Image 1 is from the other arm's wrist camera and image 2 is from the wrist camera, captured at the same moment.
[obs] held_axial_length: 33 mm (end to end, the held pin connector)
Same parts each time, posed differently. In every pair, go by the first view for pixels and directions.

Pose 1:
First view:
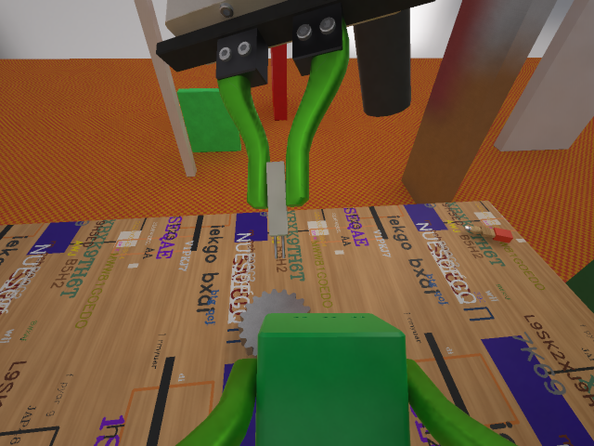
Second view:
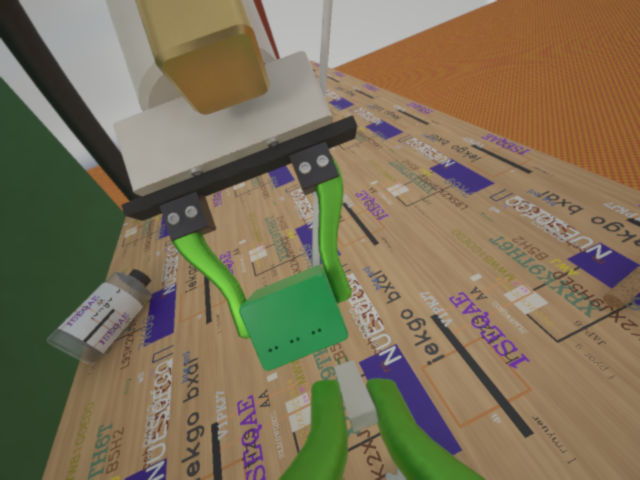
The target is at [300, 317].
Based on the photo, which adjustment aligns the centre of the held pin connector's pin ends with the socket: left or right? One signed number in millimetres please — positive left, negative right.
-7

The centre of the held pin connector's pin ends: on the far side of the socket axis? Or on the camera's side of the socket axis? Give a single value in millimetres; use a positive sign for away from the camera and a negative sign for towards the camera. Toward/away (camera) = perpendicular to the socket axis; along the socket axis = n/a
5

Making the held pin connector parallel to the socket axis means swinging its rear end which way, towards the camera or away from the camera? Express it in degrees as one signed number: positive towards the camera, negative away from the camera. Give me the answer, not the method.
0

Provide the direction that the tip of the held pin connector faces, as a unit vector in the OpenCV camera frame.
[0.05, 0.99, -0.14]

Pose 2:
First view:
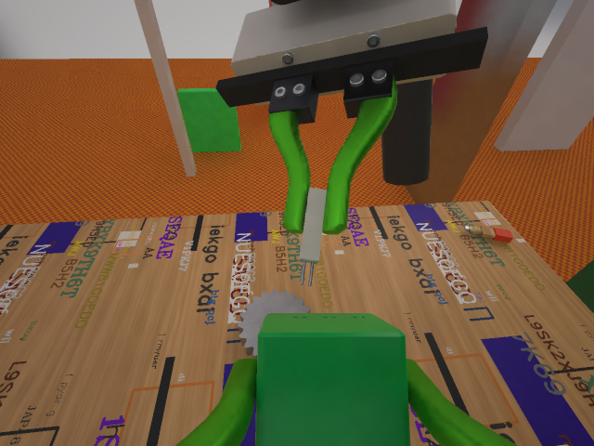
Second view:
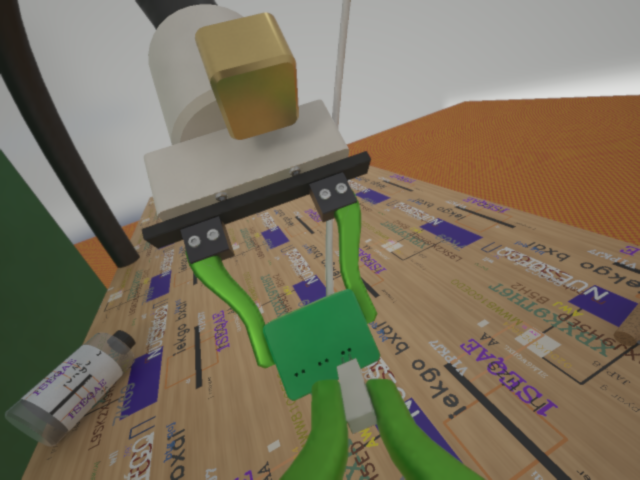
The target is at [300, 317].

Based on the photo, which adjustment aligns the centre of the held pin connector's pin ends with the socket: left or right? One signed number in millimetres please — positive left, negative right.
2

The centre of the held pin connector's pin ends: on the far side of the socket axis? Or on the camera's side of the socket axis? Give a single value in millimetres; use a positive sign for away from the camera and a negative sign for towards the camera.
0

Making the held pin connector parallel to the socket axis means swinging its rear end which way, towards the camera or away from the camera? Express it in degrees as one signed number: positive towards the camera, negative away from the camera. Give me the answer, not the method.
13

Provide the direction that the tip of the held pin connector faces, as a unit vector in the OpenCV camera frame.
[-0.14, 0.93, -0.35]

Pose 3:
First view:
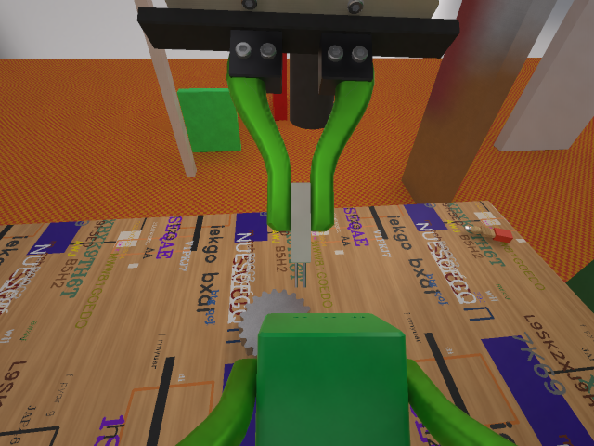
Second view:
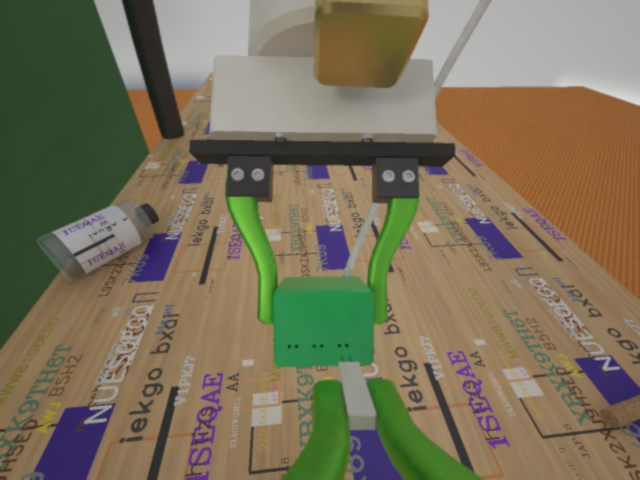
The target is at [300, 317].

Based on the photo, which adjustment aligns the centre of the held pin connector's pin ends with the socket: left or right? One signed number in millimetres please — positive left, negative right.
0

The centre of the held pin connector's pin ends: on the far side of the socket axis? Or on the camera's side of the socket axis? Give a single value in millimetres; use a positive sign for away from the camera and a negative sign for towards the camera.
0

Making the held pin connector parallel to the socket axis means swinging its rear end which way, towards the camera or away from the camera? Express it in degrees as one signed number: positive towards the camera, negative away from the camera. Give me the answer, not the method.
0

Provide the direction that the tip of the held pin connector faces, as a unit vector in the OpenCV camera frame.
[0.00, 0.99, -0.14]

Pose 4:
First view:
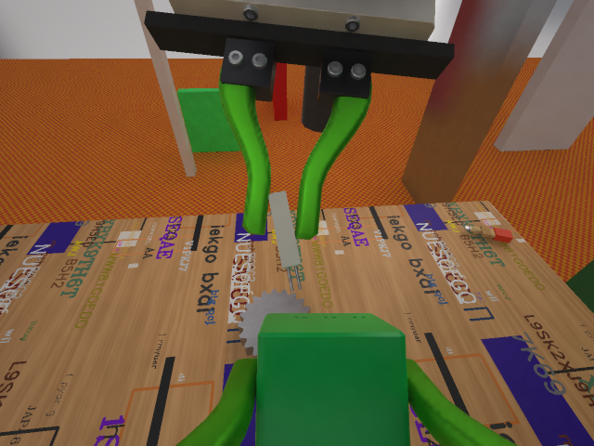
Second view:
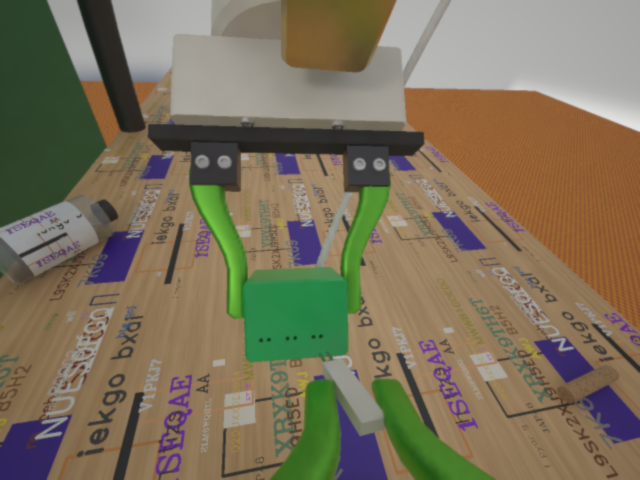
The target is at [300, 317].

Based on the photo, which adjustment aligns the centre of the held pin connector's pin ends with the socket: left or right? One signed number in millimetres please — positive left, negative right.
-1

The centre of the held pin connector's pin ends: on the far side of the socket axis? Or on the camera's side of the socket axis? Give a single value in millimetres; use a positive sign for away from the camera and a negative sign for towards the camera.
3

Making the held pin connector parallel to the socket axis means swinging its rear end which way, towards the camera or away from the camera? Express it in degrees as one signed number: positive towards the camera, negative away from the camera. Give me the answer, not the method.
5

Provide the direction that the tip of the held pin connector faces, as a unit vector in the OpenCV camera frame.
[0.20, 0.95, -0.22]

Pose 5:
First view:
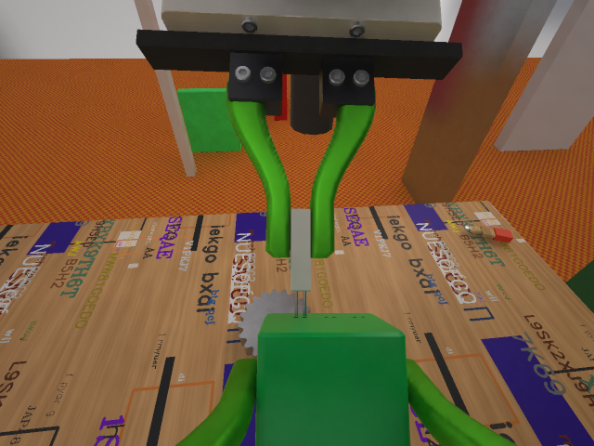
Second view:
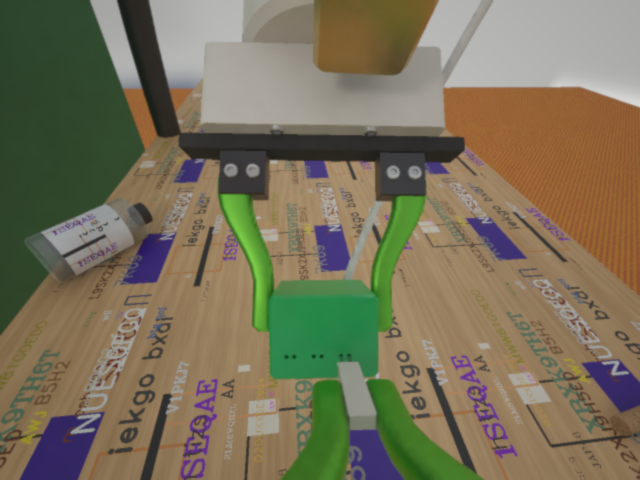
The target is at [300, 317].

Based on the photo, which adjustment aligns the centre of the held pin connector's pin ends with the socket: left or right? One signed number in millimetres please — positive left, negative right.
0

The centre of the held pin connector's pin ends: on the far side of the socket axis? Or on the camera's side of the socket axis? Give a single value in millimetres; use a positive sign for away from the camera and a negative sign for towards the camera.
0

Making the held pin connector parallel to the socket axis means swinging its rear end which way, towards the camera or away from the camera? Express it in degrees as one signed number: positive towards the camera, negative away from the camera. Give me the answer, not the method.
0

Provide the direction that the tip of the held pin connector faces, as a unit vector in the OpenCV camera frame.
[0.00, 0.99, -0.14]
